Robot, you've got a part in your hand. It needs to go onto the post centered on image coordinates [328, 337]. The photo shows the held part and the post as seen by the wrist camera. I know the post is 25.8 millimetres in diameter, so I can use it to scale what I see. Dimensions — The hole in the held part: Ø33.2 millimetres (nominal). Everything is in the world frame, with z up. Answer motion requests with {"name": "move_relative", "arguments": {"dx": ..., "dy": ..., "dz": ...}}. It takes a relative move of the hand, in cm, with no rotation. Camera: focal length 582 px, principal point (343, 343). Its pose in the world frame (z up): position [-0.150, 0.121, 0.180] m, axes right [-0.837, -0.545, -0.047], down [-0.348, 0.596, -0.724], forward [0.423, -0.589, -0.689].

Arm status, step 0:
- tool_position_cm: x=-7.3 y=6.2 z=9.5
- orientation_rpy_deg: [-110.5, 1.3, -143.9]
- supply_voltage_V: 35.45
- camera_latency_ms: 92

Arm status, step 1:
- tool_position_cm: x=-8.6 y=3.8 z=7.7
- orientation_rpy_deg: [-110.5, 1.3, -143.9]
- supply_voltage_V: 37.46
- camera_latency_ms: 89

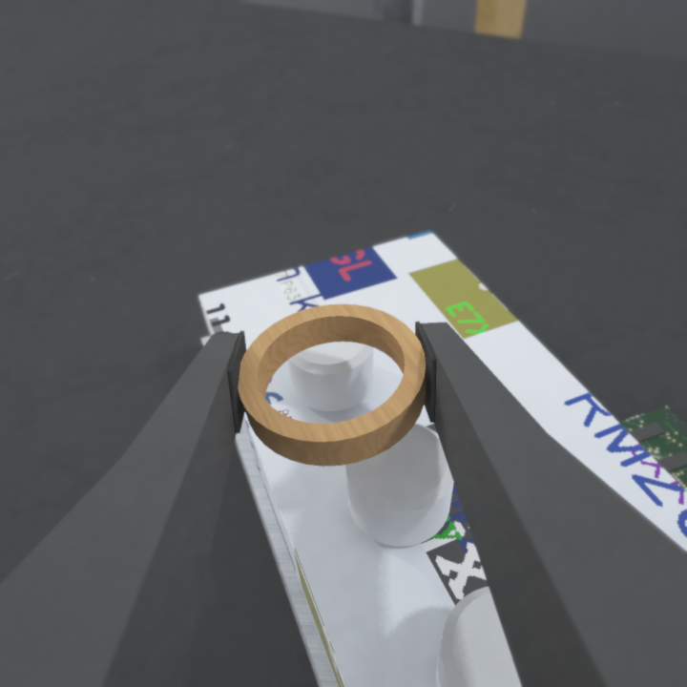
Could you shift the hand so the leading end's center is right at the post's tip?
{"name": "move_relative", "arguments": {"dx": 1.9, "dy": -2.4, "dz": -1.2}}
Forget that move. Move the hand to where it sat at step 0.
{"name": "move_relative", "arguments": {"dx": 1.3, "dy": 2.4, "dz": 1.8}}
